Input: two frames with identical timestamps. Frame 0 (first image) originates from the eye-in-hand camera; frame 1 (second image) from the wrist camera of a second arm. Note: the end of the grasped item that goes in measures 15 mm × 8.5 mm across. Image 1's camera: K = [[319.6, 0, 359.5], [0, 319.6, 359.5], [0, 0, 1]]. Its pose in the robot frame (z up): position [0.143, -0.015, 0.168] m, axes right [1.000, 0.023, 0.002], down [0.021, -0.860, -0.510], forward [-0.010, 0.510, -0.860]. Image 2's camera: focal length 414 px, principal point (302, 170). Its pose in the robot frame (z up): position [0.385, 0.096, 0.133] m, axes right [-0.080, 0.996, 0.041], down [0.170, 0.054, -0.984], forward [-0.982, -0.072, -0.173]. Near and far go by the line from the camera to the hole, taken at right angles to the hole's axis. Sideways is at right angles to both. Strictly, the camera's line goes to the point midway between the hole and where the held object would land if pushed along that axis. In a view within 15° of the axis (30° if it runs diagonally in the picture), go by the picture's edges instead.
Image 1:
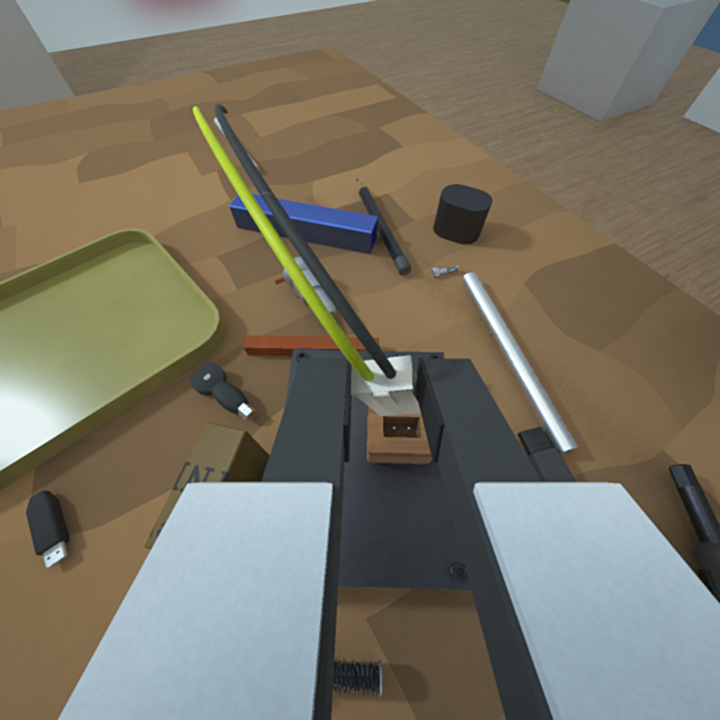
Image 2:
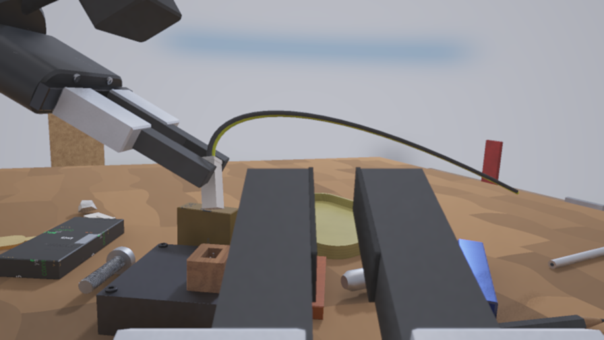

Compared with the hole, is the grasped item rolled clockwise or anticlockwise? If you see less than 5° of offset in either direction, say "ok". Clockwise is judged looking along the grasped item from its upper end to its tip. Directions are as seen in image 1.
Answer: ok
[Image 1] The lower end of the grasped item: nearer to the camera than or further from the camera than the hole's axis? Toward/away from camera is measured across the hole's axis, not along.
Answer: nearer
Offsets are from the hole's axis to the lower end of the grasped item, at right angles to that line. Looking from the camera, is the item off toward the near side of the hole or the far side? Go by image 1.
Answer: Near side
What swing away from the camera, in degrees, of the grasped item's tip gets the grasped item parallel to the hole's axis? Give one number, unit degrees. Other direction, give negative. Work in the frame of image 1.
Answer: -14.3
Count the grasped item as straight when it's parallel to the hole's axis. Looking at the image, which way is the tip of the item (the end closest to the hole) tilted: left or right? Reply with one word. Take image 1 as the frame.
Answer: right
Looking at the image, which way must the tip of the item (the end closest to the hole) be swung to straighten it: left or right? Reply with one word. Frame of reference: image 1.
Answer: left
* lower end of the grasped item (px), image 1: (401, 402)
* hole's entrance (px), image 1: (401, 426)
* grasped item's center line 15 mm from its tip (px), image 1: (391, 390)
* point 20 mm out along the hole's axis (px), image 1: (408, 408)
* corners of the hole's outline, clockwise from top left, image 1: (383, 416), (420, 416), (421, 438), (383, 437)
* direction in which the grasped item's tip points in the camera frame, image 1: [0.31, 0.36, 0.88]
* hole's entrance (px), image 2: (211, 252)
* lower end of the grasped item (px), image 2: (213, 208)
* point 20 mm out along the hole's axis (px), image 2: (212, 219)
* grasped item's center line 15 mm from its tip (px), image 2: (212, 183)
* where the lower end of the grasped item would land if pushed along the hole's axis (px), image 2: (213, 250)
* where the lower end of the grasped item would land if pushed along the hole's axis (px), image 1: (394, 427)
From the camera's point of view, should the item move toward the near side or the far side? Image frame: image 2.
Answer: Toward the near side.
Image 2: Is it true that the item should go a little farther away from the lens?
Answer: No
